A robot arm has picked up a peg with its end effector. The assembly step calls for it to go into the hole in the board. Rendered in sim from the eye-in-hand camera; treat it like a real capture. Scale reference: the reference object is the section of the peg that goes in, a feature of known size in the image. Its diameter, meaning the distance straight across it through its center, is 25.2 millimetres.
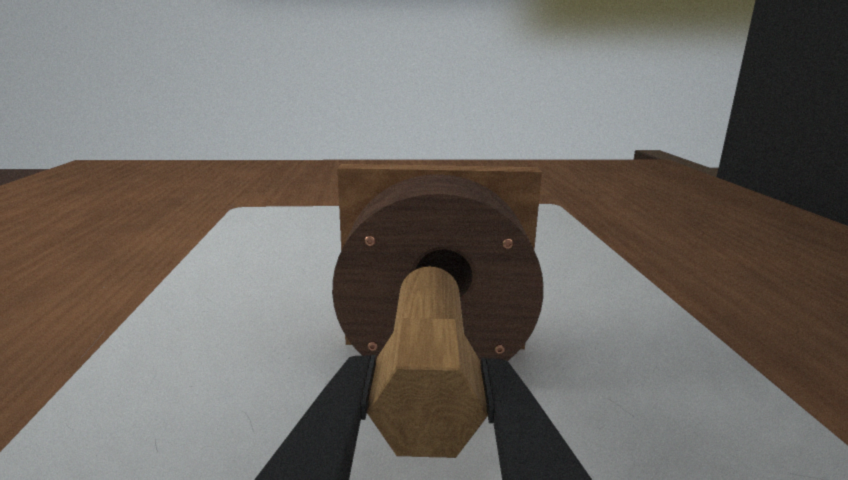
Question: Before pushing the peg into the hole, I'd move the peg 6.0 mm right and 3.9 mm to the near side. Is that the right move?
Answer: No. Swing the peg's rear end 2° to the far side, pivoting on its tip. Then make that move, and push it straight in.
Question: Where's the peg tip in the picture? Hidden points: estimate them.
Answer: x=429, y=294
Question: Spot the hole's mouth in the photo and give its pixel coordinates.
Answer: x=443, y=278
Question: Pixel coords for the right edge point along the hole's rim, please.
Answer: x=472, y=278
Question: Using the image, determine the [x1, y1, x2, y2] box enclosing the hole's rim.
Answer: [414, 251, 472, 304]
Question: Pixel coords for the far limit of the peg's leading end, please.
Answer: x=429, y=321
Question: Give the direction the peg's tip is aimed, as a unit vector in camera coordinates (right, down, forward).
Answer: [0.02, -0.31, 0.95]
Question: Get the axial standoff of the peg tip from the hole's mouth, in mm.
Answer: 7.7
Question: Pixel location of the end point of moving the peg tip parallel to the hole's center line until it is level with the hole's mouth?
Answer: x=429, y=286
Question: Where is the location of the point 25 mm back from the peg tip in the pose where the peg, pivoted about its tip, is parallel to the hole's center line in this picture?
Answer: x=428, y=323
